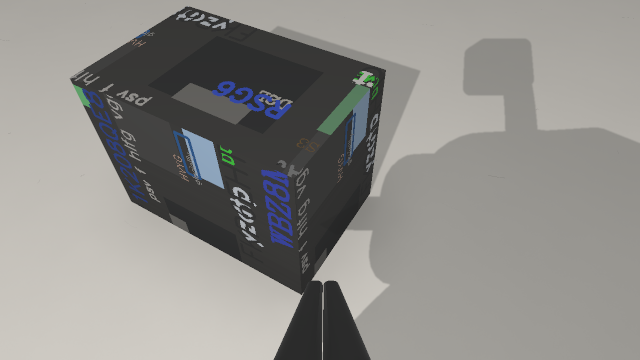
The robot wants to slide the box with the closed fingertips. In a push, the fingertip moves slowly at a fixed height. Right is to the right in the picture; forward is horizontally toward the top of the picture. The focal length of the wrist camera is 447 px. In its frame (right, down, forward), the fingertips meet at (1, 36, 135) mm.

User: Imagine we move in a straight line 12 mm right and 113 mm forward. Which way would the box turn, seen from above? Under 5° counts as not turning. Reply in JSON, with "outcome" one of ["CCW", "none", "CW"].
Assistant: {"outcome": "CCW"}
